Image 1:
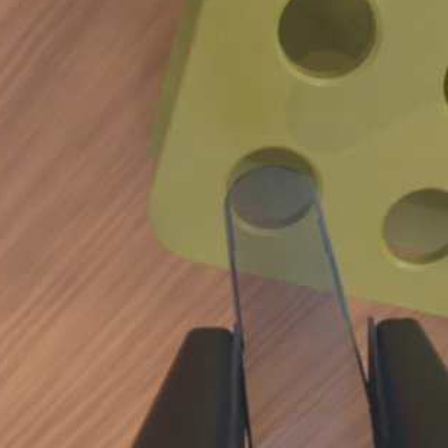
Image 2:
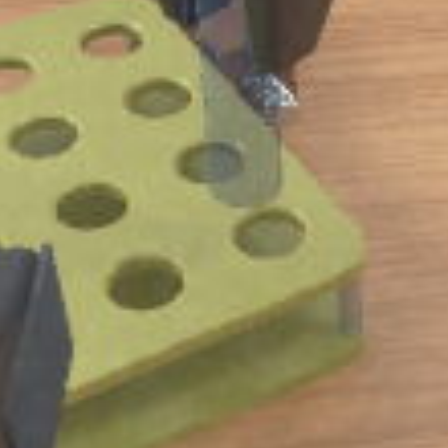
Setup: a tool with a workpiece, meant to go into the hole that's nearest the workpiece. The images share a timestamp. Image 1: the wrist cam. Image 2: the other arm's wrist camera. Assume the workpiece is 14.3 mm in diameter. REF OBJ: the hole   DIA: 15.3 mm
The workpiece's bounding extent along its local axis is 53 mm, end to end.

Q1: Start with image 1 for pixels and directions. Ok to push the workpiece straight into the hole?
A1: No. Swing the workpiece's tail end 2° closer to the camera, pivoting on its leading end. Shift the workpiece 0.6 mm right and 7.1 mm farther from the camera. Then guide it straight in.
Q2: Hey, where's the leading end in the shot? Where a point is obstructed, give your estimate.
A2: (271, 205)
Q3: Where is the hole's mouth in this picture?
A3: (272, 191)
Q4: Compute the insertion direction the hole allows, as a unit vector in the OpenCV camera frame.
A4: [-0.17, -0.56, 0.81]
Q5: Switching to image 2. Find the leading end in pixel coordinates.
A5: (246, 188)
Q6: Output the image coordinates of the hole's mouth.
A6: (270, 231)
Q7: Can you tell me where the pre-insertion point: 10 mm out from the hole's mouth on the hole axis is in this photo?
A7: (267, 195)
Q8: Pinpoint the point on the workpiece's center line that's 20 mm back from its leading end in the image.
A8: (241, 105)
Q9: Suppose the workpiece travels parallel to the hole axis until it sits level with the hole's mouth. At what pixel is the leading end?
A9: (252, 252)
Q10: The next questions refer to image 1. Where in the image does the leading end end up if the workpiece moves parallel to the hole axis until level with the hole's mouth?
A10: (261, 154)
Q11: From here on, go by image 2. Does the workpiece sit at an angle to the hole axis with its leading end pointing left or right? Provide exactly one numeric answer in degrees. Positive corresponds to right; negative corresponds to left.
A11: -2
